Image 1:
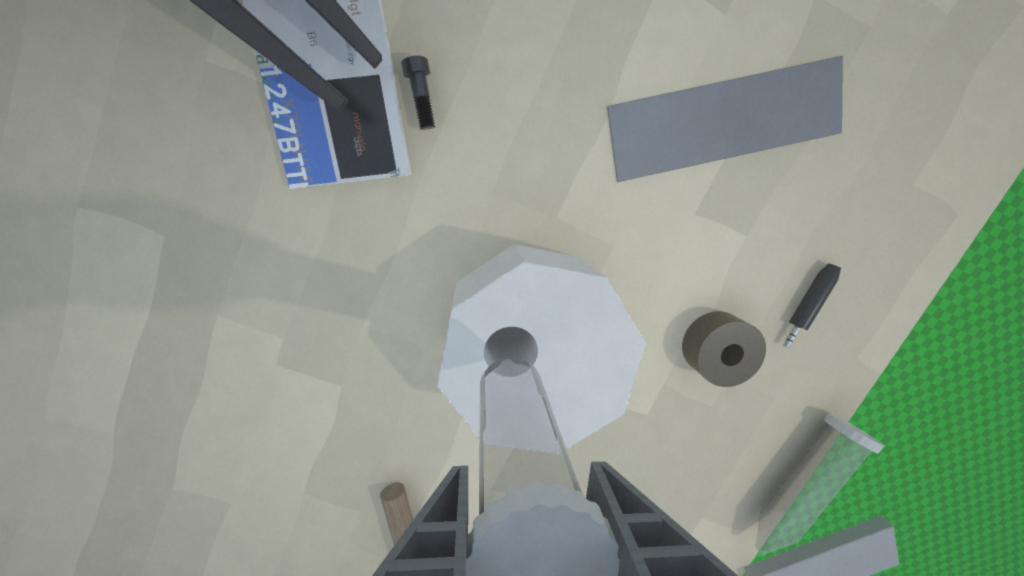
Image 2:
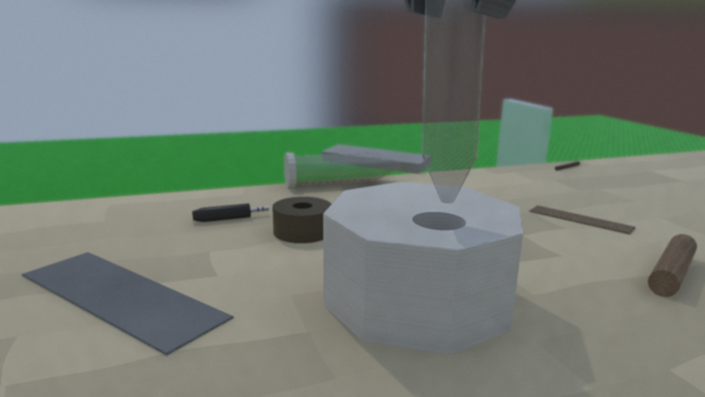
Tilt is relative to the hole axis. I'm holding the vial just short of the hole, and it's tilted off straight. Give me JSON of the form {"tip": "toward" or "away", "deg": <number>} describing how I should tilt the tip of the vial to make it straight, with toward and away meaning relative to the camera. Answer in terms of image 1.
{"tip": "toward", "deg": 4}
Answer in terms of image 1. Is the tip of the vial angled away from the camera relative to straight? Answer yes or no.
yes
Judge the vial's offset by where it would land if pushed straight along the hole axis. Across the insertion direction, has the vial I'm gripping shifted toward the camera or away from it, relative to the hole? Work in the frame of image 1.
It has shifted away from the camera.
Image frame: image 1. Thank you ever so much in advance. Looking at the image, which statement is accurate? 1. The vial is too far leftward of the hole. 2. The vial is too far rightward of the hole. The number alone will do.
1
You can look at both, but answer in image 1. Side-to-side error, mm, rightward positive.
-3 mm
